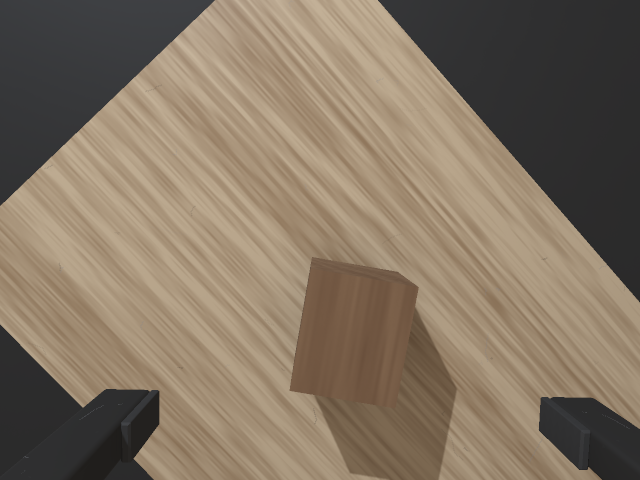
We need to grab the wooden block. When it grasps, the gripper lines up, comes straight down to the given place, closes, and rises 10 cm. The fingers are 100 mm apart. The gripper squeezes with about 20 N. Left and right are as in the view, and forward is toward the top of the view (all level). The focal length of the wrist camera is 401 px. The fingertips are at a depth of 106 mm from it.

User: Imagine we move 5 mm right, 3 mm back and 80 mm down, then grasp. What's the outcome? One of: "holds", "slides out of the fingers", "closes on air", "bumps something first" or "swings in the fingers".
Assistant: holds

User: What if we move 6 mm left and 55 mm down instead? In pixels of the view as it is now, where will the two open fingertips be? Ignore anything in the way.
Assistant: (199, 339) and (448, 344)
